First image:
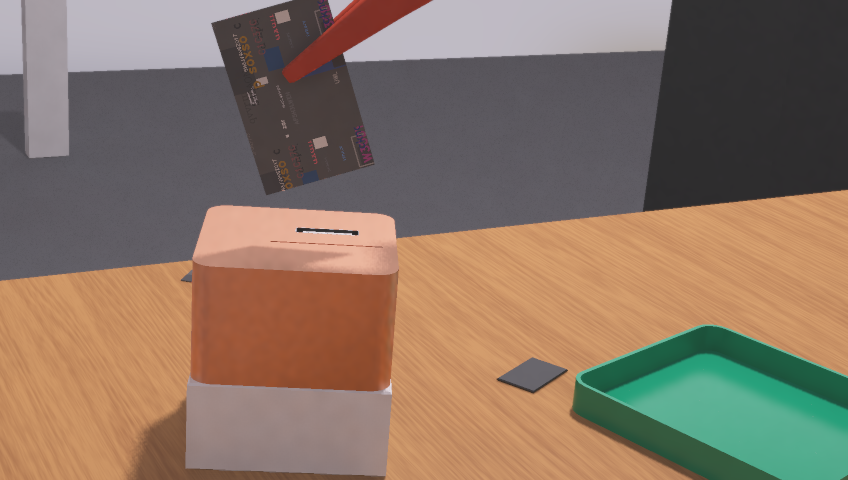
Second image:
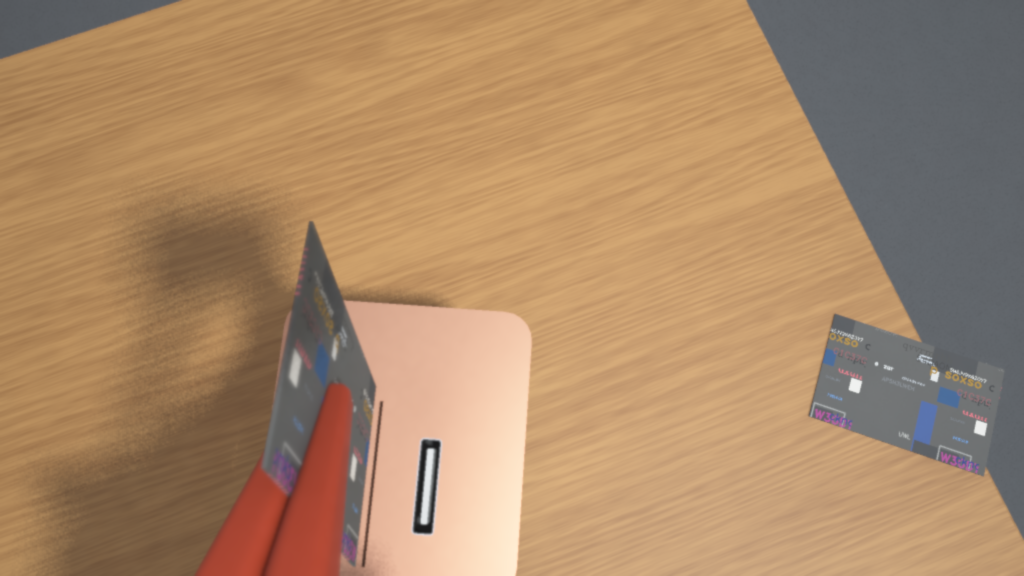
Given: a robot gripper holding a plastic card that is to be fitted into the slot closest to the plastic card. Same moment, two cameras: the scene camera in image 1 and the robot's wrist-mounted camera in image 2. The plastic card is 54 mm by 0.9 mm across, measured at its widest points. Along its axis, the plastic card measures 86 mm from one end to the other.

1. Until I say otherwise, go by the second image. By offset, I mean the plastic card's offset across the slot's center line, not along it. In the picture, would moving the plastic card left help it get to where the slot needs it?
Yes
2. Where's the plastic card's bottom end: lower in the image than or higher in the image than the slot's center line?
Higher
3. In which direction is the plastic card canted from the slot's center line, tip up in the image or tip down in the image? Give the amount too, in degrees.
19 deg down
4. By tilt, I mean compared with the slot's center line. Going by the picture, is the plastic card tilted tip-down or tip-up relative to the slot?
tip-down
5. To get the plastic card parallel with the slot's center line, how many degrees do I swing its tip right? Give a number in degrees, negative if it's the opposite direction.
0
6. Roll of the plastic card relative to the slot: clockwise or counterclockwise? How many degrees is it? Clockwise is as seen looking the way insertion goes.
4 deg counterclockwise
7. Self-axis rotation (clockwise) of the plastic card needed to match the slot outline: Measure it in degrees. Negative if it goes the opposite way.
4
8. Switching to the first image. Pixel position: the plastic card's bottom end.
x=320, y=179
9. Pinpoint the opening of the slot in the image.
x=326, y=244
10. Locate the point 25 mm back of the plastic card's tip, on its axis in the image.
x=305, y=131
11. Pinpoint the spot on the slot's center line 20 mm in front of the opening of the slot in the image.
x=328, y=205
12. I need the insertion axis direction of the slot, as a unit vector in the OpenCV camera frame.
[-0.08, 0.94, 0.34]
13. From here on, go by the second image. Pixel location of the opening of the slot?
x=372, y=482
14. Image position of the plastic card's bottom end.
x=365, y=470
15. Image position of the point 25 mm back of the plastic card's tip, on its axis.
x=349, y=440
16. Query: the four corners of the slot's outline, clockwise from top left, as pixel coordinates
x=379, y=404, x=383, y=404, x=365, y=563, x=361, y=563
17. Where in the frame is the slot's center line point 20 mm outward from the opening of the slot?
x=360, y=484
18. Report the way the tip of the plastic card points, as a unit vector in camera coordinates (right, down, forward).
[0.00, 0.53, 0.85]
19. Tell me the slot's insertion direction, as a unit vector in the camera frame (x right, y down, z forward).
[0.00, 0.23, 0.97]
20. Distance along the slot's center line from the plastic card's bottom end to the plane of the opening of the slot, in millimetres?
31.4 mm
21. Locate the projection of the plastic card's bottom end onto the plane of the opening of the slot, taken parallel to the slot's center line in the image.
x=384, y=468
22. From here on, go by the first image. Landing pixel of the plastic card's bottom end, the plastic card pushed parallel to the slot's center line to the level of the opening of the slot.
x=317, y=241
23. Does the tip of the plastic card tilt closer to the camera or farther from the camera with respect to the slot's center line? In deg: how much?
1 deg farther
